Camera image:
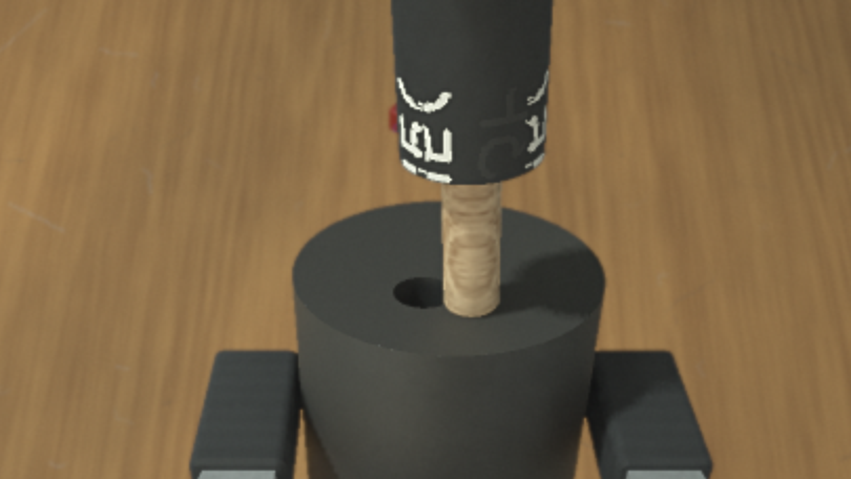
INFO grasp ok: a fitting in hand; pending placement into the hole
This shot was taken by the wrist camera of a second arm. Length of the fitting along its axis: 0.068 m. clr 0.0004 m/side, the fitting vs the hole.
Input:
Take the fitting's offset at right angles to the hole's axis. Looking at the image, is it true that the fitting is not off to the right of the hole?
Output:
No
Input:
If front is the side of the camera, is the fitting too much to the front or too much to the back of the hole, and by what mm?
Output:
Too much to the front, 2.1 mm.
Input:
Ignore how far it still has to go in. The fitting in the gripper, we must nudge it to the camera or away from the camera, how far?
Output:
Away from the camera, 2.1 mm.
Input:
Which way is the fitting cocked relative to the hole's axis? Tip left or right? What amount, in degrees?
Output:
Right, 3°
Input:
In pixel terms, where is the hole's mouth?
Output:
(423, 292)
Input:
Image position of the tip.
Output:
(471, 302)
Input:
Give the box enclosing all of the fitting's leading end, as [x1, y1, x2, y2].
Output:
[444, 287, 499, 317]
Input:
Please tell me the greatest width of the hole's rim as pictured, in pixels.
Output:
61 px
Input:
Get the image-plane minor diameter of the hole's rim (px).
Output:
31 px
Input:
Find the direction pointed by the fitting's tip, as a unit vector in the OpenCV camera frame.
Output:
[0.05, 0.77, 0.63]
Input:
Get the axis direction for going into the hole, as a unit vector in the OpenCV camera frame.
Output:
[0.00, 0.80, 0.61]
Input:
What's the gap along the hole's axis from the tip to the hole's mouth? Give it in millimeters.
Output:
0.3 mm
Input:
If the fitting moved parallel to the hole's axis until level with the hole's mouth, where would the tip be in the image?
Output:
(471, 304)
